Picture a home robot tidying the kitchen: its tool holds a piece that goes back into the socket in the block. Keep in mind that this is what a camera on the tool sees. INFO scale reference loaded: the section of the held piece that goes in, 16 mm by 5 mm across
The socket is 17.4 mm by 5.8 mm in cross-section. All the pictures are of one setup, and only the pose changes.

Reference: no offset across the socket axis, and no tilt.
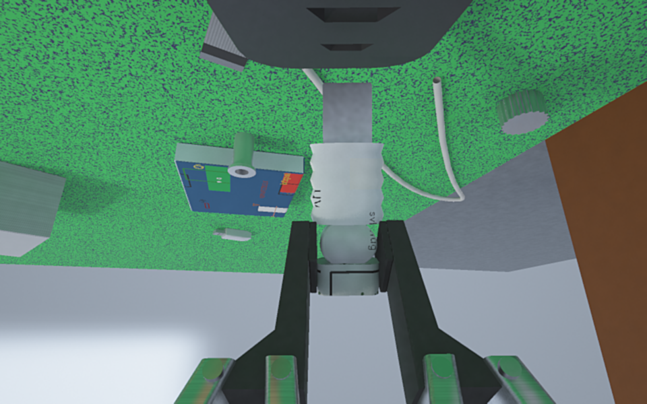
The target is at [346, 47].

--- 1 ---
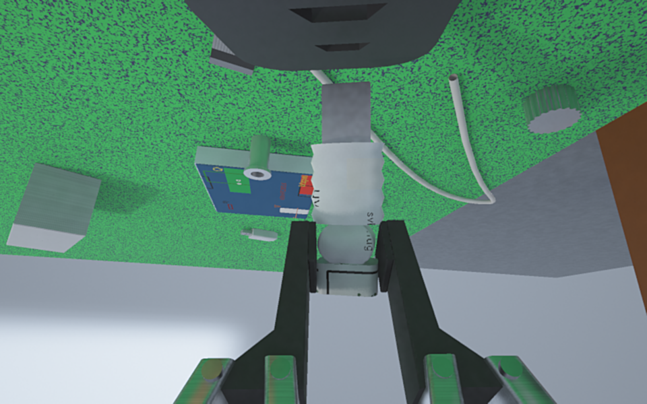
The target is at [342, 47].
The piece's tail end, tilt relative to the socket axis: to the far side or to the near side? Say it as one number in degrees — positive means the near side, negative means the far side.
0

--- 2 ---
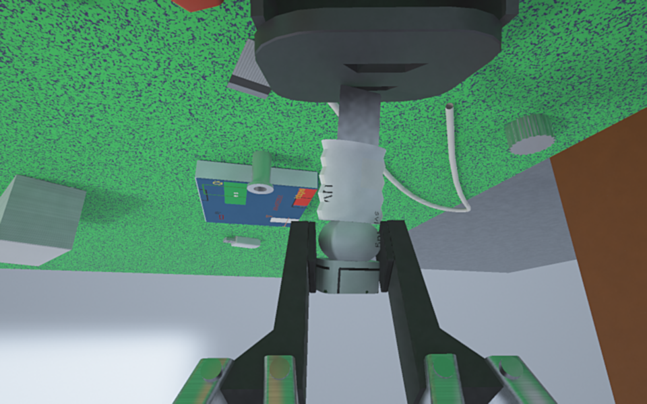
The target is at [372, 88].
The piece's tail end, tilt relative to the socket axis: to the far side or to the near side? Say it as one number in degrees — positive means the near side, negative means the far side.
9

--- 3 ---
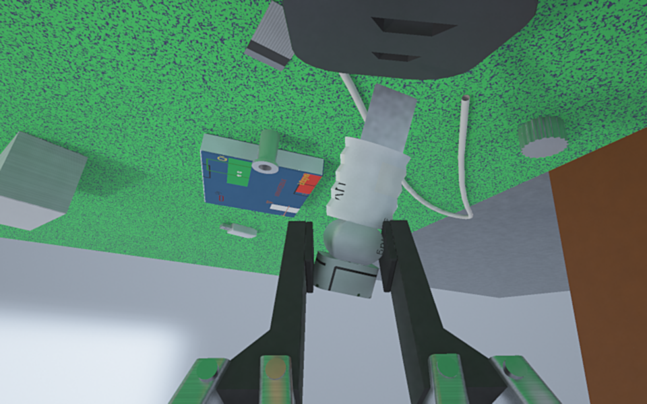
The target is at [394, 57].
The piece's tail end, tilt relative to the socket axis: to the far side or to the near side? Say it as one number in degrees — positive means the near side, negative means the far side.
4

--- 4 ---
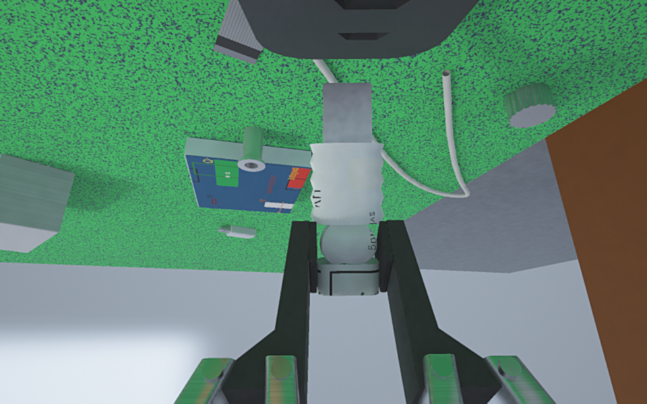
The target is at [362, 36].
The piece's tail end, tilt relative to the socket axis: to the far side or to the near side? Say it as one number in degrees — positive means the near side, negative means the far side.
0

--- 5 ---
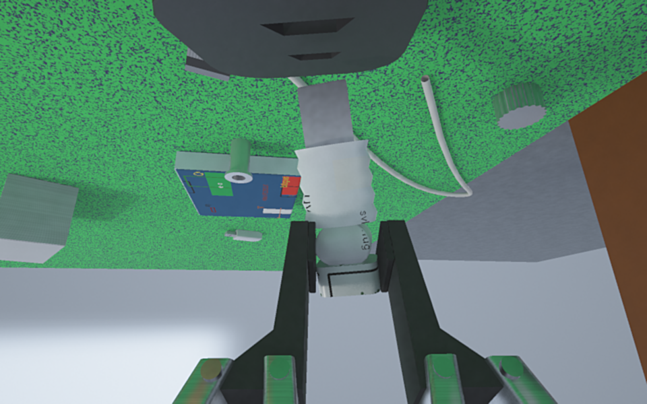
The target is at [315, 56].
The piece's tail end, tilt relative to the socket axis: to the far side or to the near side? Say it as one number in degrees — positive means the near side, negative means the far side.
-2

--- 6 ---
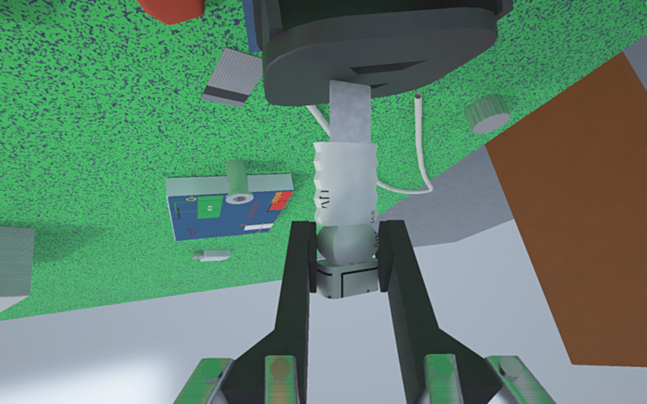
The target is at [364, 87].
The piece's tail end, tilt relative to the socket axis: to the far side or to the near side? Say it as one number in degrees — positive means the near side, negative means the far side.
2

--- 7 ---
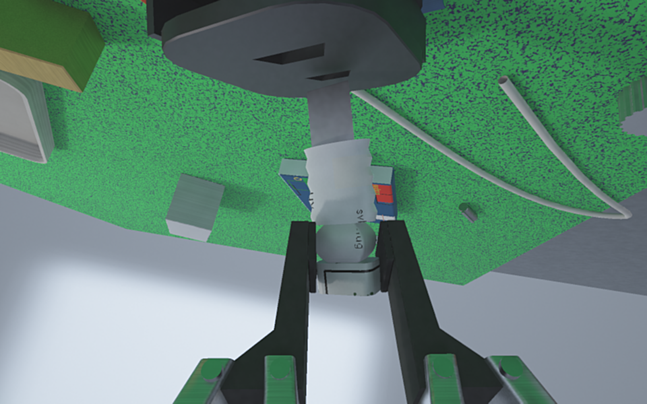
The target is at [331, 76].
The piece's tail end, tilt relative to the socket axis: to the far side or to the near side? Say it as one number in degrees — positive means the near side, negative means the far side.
3
